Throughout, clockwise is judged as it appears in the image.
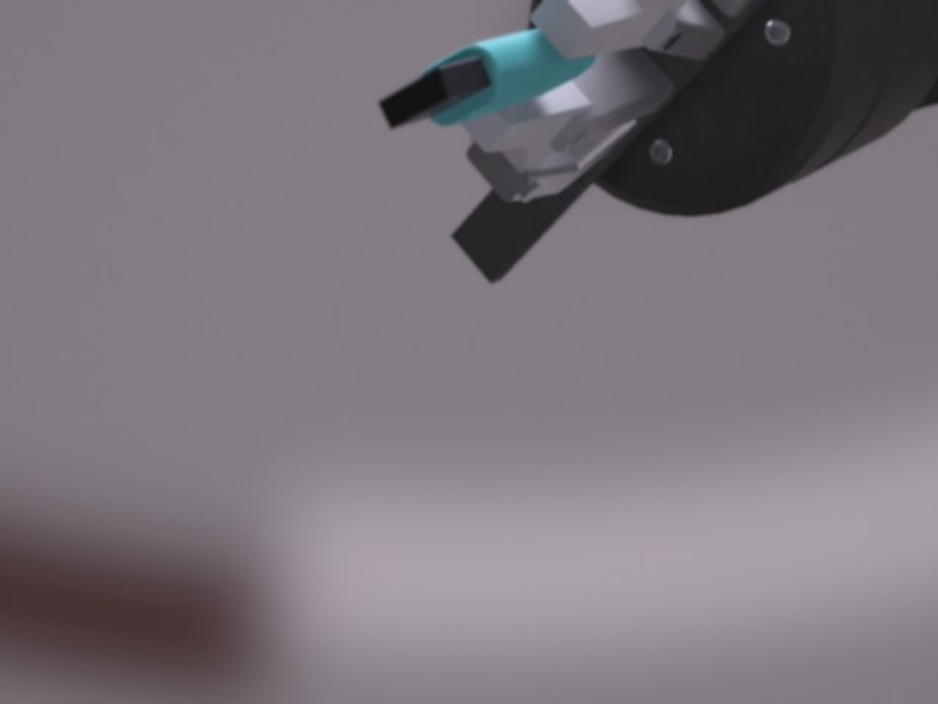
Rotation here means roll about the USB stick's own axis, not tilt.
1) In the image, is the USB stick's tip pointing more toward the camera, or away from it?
Toward
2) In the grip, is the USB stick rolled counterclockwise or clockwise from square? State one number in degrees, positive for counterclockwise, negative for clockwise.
-20
